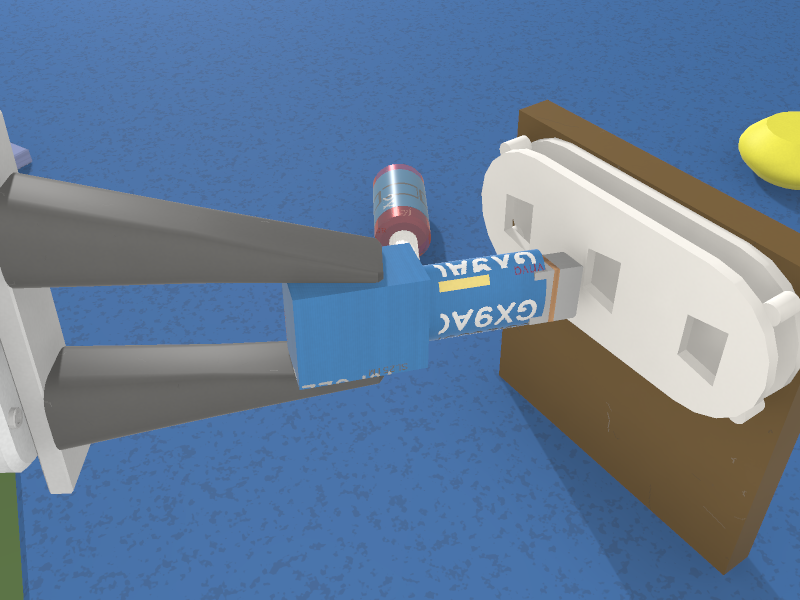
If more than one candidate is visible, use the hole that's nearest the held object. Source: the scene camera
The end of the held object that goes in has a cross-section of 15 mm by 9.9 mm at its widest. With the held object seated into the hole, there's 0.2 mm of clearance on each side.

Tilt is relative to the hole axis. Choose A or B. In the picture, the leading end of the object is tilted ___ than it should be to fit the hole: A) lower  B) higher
A
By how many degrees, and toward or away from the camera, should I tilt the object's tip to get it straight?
10 degrees, away from the camera.
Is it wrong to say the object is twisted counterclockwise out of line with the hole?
No
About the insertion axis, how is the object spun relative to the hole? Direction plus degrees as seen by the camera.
CCW 4°
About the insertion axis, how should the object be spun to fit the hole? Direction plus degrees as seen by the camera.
CW 4°
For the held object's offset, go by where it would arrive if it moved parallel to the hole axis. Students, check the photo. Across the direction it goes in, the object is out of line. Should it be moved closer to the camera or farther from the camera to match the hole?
Closer
